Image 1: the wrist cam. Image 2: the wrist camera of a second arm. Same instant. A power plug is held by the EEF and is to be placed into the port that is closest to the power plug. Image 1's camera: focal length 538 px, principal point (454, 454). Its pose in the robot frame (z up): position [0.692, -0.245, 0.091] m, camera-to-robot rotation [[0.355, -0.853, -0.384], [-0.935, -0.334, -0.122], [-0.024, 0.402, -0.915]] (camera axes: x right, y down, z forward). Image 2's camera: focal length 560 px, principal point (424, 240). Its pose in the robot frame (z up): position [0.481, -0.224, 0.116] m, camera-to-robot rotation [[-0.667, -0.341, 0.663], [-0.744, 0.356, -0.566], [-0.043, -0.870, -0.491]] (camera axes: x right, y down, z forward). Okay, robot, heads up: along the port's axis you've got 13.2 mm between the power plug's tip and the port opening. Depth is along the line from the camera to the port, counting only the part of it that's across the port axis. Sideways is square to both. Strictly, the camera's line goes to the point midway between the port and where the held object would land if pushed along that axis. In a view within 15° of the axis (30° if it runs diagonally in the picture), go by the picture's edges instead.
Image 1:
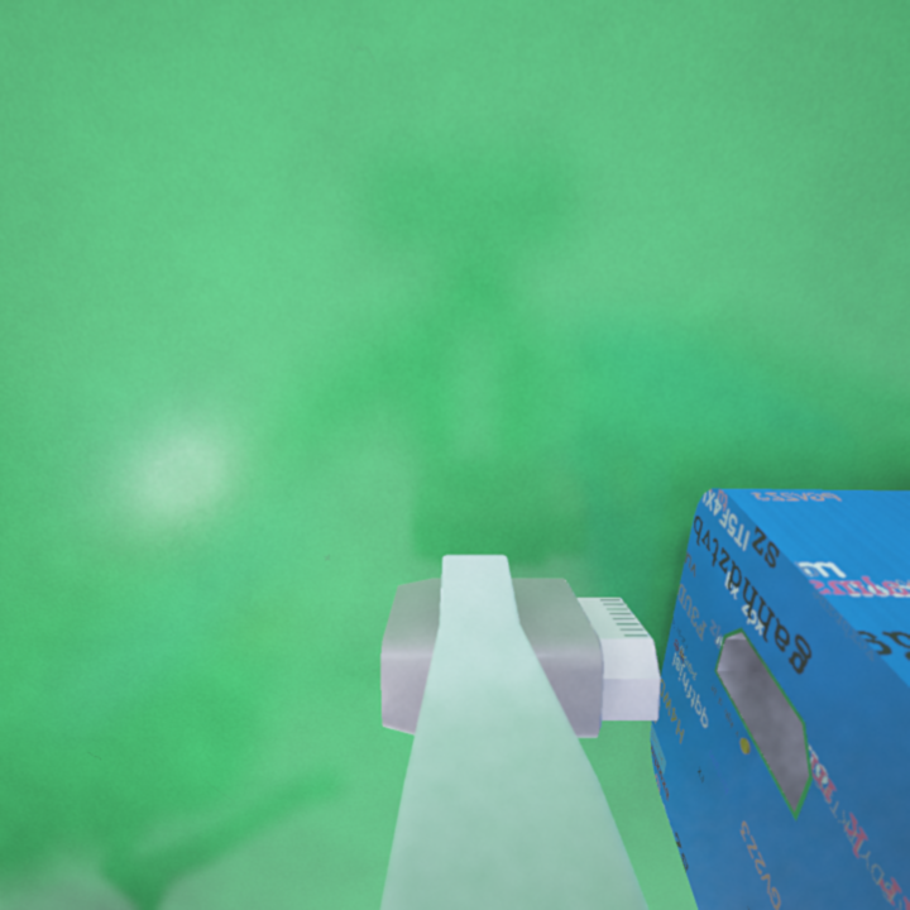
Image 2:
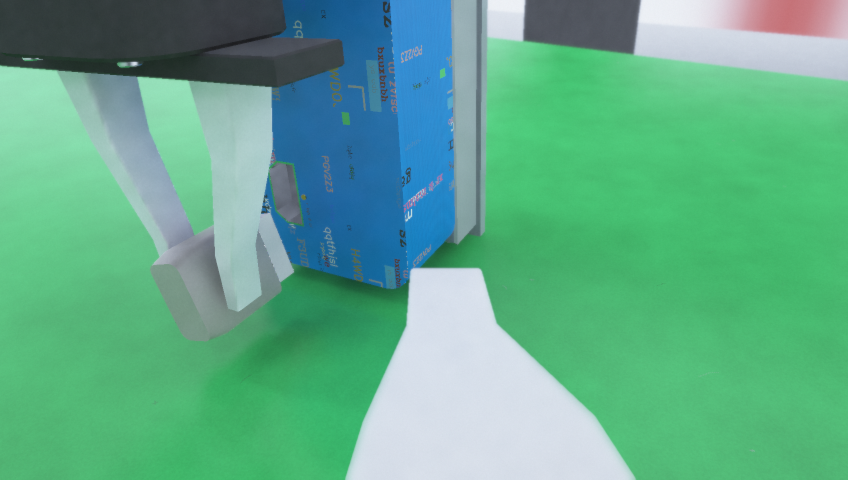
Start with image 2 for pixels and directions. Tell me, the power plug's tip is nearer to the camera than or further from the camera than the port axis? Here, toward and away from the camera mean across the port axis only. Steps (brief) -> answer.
Image 2: tip at (271, 243), port at (285, 193)
Image 1: tip at (634, 647), port at (759, 703)
Let g be the gap along the axis, d the offset away from image 2's camera, and s the offset downward in image 2
s ≈ 12.0 mm
In image 2 it looks 13.0 mm out along the axis: 0.75 g + 0.66 d - 0.03 s = 13.0
In image 1 it looks -7.9 mm across the axis (down is positive): -0.97 d - 0.24 s = -7.9
Solving: g = 13.3 mm, d = 5.2 mm
=> Further
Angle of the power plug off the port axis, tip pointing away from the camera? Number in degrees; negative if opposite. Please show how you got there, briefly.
If it were straight, the power plug would be seen about 52° from end-on
It's seen about 51° from end-on
Its rear end leans 52 - 51 = 1° nearer to the camera, so its tip points further from the camera
=> +1
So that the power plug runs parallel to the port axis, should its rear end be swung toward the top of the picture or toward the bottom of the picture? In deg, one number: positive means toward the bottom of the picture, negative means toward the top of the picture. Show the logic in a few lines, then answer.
Tip at (271, 243)
30 mm back along its center line: (204, 287)
If it were straight, that would be at (205, 289)
The difference has a component of 1.9 px toward the top of the picture
At about 3.36 px/mm, that's 1.9 / 3.36 = 0.6 mm
Its rear end leans asin(0.6 / 30) = 1° that way, so its tip points toward the bottom of the picture
=> +1
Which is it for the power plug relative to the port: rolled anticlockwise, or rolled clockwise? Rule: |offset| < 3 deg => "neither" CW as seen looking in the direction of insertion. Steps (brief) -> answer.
Across its tip, its midline runs from (259, 214) to (283, 272)
Matched to the port, that would run from (266, 214) to (276, 271)
So it's rolled about 16° anticlockwise
=> Anticlockwise
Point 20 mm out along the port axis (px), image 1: (614, 700)
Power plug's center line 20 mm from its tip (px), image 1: (511, 647)
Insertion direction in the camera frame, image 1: [1.00, 0.01, -0.02]
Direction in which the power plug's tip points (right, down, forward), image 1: [1.00, 0.00, 0.00]
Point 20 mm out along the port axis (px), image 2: (245, 217)
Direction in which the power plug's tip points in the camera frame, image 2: [0.46, -0.43, 0.78]
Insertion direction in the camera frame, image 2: [0.46, -0.45, 0.76]
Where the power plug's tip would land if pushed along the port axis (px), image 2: (296, 226)
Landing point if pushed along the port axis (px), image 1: (717, 649)
